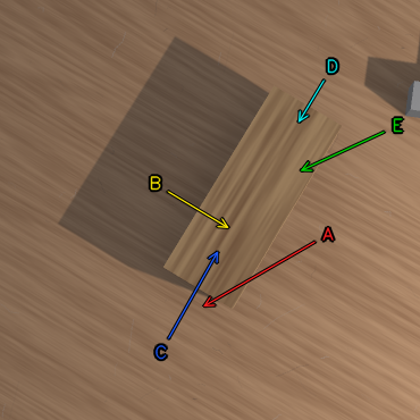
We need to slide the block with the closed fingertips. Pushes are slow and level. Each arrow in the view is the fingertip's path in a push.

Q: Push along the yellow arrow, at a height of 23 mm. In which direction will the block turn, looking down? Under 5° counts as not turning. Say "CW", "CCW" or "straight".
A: CCW
